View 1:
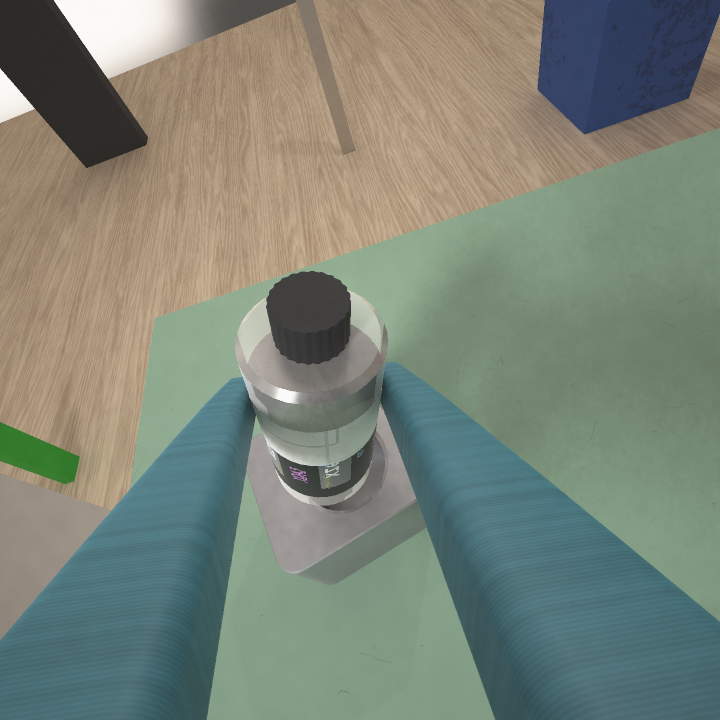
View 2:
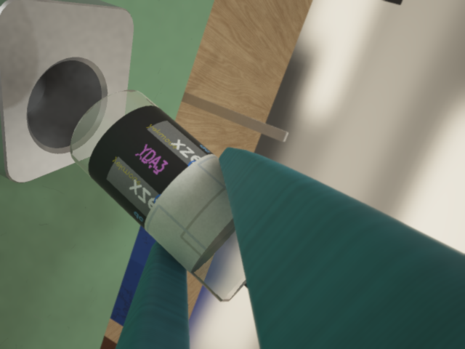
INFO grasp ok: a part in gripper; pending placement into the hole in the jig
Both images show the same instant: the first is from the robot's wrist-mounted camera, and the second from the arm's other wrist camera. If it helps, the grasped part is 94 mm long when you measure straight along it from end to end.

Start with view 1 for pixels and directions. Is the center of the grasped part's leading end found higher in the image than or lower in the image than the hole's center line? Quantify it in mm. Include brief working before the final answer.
Leading end at [323, 458], hole at [341, 463]
Gap along the axis ≈ 26.2 mm
Pushed straight in, it lands at [342, 477]
Its miss has a component of 13.9 px toward the bottom of the picture
Scale that way ≈ 2.14 px/mm
Offset = 13.9 / 2.14 = 6.5 mm
Answer: 6.5 mm lower

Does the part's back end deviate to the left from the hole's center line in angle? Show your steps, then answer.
Leading end at [323, 458]
50 mm back along its center line: [318, 397]
If it were straight, that would be at [273, 404]
The difference has a component of 42.1 px to the right
At about 3.0 px/mm, that's 42.1 / 3.0 = 14.0 mm
Its back end leans asin(14.0 / 50) = 16° that way, so its leading end points to the left
Answer: no

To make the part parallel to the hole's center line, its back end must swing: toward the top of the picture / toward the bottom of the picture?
down

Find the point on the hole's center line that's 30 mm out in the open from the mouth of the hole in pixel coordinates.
[320, 440]

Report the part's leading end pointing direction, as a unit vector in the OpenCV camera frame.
[-0.02, 0.60, 0.80]

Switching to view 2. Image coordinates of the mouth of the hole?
[72, 107]

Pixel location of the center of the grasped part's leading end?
[108, 126]

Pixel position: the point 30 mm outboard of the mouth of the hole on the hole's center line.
[125, 131]

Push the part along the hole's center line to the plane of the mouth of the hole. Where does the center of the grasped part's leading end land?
[61, 105]

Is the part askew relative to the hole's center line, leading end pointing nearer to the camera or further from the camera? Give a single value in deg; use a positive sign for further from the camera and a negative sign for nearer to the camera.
-3

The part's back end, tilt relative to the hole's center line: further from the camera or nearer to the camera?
further
